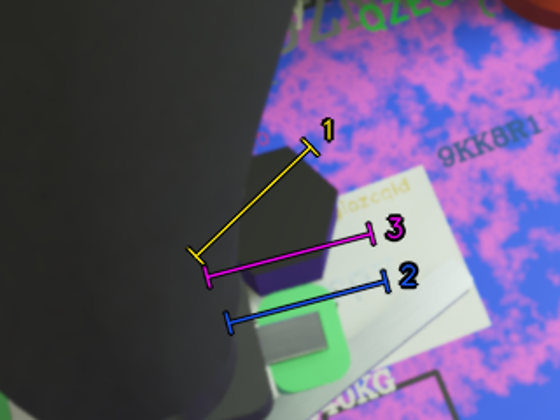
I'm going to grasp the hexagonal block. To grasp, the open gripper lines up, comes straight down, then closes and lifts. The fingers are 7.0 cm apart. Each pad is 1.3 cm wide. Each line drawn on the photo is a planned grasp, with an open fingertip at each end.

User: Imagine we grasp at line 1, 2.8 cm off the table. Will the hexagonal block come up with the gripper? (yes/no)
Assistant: yes
